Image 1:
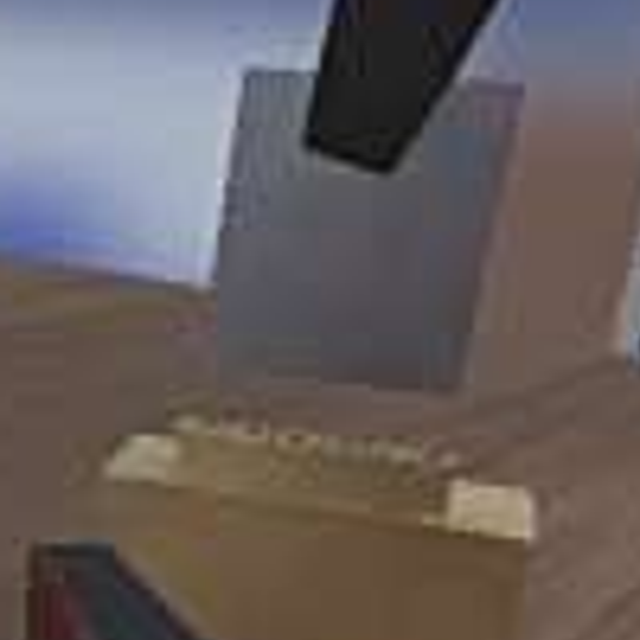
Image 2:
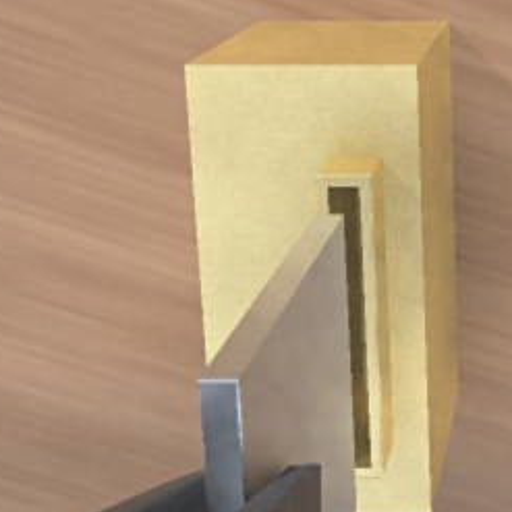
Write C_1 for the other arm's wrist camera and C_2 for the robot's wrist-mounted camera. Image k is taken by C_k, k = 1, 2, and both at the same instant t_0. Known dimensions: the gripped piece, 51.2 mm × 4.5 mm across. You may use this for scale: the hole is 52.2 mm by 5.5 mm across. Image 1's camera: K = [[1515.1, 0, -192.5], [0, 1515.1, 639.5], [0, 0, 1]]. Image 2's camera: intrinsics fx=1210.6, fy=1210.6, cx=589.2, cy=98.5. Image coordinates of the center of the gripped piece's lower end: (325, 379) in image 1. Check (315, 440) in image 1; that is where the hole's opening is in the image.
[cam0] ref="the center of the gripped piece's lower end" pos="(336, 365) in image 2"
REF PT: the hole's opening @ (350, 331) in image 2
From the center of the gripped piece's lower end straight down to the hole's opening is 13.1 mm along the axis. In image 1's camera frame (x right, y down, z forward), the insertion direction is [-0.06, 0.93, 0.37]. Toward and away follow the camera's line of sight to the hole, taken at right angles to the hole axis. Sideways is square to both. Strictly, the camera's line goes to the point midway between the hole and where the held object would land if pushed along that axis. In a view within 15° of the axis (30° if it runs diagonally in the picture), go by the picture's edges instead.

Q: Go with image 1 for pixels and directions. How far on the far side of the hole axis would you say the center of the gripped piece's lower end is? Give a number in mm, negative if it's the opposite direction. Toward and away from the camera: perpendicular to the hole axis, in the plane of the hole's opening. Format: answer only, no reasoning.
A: -0.4
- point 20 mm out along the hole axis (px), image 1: (332, 345)
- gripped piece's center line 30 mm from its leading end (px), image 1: (352, 229)
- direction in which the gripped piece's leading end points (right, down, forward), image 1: [-0.06, 0.93, 0.37]
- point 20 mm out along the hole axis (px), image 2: (325, 382)
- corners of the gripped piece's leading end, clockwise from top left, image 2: (315, 214), (343, 214), (357, 507), (330, 507)
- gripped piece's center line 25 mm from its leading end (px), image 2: (301, 440)
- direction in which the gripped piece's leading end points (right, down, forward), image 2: [0.00, -0.22, 0.98]
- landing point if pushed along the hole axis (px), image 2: (352, 332)
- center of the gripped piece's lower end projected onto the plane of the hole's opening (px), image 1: (313, 441)
